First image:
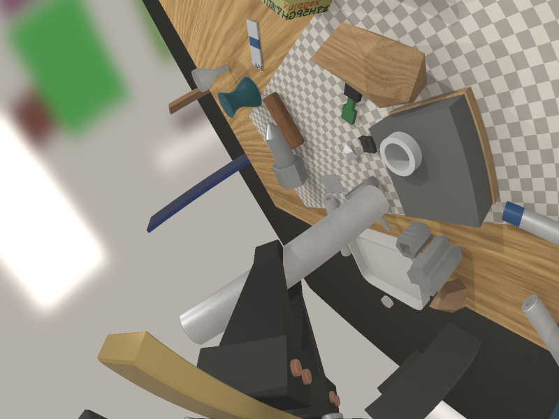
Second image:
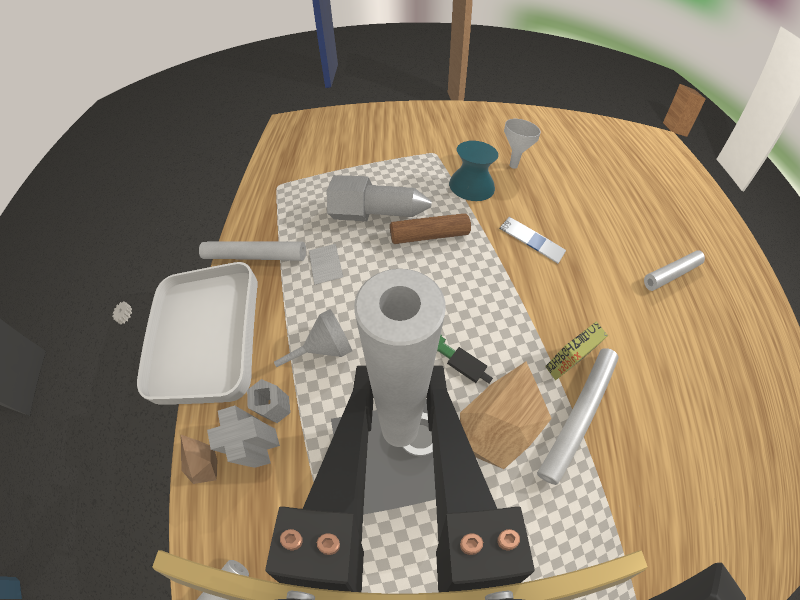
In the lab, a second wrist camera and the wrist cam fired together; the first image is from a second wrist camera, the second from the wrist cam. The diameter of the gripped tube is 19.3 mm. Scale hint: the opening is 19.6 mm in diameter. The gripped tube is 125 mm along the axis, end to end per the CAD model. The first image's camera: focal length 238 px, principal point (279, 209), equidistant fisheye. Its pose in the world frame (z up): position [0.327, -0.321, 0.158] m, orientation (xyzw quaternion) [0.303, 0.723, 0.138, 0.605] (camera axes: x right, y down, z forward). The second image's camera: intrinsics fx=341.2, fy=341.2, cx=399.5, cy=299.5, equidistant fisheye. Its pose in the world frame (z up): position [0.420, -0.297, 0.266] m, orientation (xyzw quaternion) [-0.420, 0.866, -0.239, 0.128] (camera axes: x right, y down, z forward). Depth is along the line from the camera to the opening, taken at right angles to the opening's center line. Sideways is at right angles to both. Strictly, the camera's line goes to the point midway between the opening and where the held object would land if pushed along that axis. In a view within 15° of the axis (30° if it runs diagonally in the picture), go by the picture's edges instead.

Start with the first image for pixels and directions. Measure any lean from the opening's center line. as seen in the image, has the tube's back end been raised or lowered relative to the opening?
it's been raised.
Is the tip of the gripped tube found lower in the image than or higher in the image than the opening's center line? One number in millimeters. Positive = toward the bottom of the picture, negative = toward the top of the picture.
+11
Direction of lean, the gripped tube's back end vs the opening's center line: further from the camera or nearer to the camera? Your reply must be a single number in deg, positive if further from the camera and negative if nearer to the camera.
+1
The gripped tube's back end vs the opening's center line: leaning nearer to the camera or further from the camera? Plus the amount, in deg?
1° further
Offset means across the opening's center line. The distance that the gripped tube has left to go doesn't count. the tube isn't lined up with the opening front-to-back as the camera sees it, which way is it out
back, away from the camera
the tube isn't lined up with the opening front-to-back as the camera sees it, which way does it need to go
forward, toward the camera
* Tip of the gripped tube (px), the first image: (376, 199)
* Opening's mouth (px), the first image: (396, 157)
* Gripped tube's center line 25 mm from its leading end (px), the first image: (345, 223)
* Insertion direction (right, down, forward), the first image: [0.79, -0.57, 0.23]
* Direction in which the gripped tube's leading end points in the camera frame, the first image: [0.82, -0.54, 0.20]
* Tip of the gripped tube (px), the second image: (400, 429)
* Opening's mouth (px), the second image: (420, 433)
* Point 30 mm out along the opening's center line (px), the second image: (422, 425)
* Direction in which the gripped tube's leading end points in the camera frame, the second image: [0.00, 0.56, 0.83]
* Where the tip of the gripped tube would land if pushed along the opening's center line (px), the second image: (400, 437)
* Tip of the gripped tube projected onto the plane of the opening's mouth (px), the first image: (403, 174)
